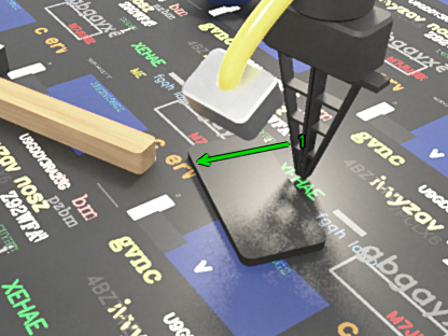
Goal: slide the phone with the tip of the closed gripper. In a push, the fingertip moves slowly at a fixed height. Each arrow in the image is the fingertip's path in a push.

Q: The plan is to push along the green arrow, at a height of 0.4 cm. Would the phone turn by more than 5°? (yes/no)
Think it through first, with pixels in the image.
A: The push goes from [287, 144] to [199, 161].
In the image, it goes mostly left.
The center of mass is at [251, 193].
The push's line passes above the center of mass.
Pushing left, above the center of mass, turns it counterclockwise.
Answer: yes
